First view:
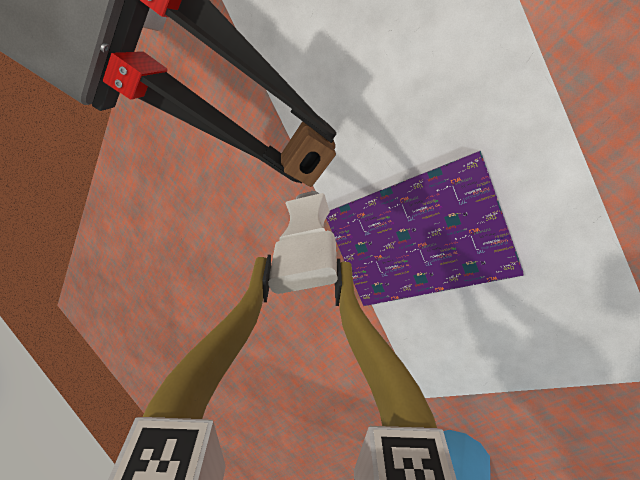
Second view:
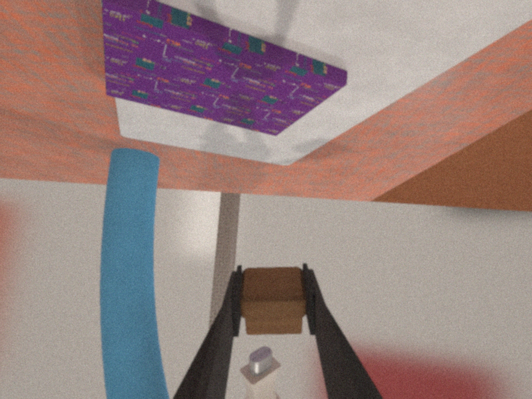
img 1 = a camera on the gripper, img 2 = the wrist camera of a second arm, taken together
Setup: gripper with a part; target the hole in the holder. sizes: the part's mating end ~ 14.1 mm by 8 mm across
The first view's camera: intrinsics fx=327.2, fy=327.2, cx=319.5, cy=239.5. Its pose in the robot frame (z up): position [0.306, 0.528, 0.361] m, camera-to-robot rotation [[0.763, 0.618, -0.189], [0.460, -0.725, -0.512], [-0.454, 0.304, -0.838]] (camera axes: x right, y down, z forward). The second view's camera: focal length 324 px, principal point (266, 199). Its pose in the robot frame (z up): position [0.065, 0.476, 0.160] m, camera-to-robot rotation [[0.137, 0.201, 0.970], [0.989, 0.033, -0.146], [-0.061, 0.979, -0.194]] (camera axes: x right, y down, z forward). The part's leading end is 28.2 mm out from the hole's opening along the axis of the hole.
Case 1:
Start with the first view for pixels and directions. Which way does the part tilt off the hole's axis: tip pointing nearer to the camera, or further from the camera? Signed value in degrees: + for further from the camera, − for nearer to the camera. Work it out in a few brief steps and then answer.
Tip at (308, 198)
50 mm back along its center line: (304, 257)
If it were straight, that would be at (318, 259)
The difference has a component of 3.7 px nearer to the camera
At about 1.77 px/mm, that's 3.7 / 1.77 = 2.1 mm
Its back end leans asin(2.1 / 50) = 2° that way, so its tip points further from the camera
=> 2

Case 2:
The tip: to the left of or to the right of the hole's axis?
left

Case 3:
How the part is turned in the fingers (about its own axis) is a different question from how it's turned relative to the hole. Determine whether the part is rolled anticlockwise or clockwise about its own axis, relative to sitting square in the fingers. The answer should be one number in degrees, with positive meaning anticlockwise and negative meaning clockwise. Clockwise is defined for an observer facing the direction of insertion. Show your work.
Across its tip, its midline runs from (296, 201) to (320, 195)
Square in the fingers, that would run from (296, 197) to (320, 199)
So it's rolled about 19° anticlockwise
=> 19

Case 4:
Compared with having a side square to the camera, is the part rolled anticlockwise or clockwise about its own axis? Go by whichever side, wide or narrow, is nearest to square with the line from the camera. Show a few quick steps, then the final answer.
Across its tip, its midline runs from (296, 201) to (320, 195)
Square to the camera, that would run from (296, 197) to (320, 199)
So it's rolled about 20° anticlockwise
=> anticlockwise

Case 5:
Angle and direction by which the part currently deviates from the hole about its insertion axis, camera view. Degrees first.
40° clockwise

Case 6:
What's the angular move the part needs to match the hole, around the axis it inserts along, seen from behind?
40 degrees counterclockwise

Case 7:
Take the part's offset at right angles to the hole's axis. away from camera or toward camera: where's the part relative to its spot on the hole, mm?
away from camera, 6.8 mm

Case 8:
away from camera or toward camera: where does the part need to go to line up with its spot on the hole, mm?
toward camera, 6.8 mm

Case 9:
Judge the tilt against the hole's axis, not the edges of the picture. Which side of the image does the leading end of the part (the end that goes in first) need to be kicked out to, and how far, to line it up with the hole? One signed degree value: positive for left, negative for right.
6°

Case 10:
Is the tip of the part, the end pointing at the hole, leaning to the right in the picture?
Yes

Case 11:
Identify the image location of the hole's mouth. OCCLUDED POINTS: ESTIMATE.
(309, 162)

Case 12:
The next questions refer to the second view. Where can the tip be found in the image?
(260, 354)

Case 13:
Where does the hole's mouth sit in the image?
(273, 318)

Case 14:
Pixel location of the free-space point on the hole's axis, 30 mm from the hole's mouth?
(275, 358)

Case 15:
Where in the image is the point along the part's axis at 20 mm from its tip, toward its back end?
(260, 381)

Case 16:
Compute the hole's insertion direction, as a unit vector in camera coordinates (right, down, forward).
[-0.04, -0.90, -0.44]

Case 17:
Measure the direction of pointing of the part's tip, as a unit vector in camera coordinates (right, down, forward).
[0.01, -0.94, -0.34]

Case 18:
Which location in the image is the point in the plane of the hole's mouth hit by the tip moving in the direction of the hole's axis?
(258, 316)

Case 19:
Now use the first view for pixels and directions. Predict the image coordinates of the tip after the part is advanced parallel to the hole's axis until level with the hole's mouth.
(304, 174)

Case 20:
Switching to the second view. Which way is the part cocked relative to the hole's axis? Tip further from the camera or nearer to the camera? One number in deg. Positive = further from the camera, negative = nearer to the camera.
6
